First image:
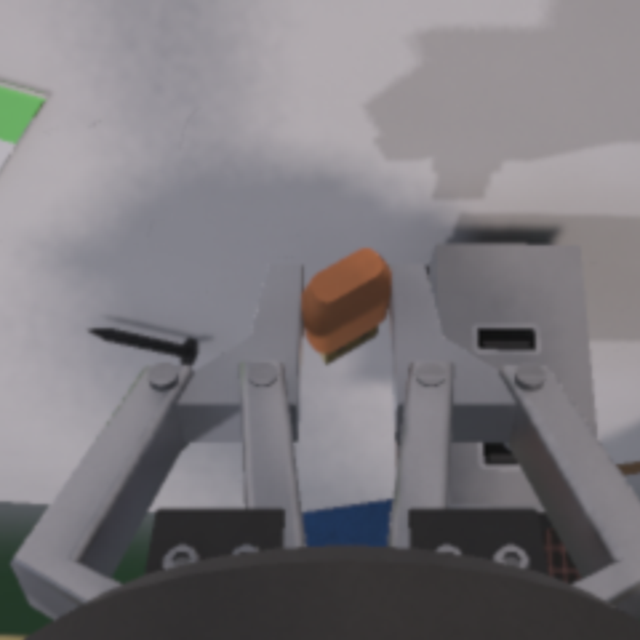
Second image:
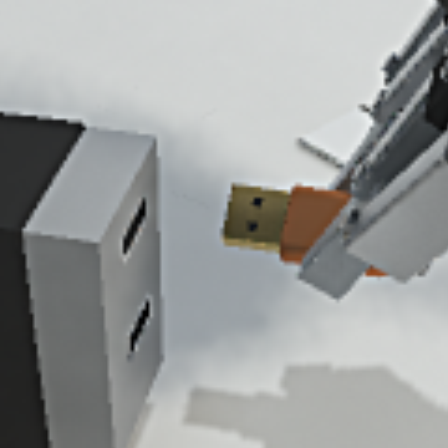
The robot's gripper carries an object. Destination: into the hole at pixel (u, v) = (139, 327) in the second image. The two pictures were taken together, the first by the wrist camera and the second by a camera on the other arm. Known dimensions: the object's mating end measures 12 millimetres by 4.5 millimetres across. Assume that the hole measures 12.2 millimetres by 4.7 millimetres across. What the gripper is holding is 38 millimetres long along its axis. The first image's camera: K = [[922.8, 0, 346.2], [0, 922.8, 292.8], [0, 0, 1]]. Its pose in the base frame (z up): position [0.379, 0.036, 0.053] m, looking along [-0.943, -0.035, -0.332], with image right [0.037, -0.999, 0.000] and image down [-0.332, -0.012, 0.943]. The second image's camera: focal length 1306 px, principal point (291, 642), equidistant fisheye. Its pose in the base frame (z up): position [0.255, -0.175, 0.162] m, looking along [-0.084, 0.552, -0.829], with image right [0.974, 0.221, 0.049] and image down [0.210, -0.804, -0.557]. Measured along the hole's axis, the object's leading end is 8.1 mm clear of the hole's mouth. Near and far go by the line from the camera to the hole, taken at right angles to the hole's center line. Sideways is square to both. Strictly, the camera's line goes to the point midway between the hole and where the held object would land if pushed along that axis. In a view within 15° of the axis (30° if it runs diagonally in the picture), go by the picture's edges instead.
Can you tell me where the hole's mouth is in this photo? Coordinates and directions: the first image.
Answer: (506, 339)

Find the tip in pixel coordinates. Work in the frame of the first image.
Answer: (346, 341)

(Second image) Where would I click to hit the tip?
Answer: (227, 214)

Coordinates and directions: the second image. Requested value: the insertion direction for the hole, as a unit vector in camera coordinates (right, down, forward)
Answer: [-0.97, -0.21, 0.08]

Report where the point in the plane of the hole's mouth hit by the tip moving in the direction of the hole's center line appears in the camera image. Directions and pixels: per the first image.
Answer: (345, 352)

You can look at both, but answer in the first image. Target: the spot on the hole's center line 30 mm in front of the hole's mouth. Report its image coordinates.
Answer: (540, 291)

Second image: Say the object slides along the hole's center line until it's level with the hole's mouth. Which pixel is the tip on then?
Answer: (188, 207)

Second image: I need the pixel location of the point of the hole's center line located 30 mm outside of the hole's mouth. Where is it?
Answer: (297, 356)

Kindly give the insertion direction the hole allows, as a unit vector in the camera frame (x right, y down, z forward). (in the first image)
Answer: [-0.04, 0.33, 0.94]

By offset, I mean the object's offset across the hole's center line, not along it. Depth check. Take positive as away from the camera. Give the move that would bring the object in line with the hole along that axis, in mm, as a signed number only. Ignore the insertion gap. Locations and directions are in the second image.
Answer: -23.3

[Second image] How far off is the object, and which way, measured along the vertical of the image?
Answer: 24.5 mm toward the top

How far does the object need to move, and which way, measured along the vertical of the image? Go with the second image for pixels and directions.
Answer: 24.5 mm toward the bottom

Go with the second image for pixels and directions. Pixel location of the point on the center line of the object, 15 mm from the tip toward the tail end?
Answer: (301, 225)

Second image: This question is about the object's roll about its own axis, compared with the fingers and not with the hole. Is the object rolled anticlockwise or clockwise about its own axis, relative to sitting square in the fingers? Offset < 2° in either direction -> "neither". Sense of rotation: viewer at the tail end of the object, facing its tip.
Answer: anticlockwise

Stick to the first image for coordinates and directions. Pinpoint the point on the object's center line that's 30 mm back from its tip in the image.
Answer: (346, 290)

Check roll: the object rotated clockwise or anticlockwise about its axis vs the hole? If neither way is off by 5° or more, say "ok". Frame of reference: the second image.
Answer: anticlockwise

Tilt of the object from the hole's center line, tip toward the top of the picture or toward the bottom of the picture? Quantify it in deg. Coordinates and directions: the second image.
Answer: down, 1°

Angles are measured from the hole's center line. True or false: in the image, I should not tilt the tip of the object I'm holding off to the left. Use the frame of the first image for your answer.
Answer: False
